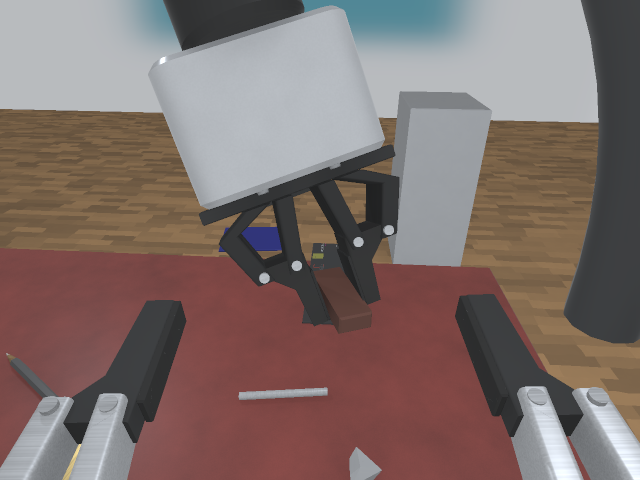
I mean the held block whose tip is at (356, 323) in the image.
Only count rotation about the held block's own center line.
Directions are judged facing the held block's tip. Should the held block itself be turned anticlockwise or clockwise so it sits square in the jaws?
anticlockwise

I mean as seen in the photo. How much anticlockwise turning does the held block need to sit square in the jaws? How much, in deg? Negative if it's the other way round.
15

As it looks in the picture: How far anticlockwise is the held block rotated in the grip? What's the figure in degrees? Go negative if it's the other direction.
-15

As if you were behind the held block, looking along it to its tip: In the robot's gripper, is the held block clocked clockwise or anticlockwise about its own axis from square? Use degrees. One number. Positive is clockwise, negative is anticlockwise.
-15
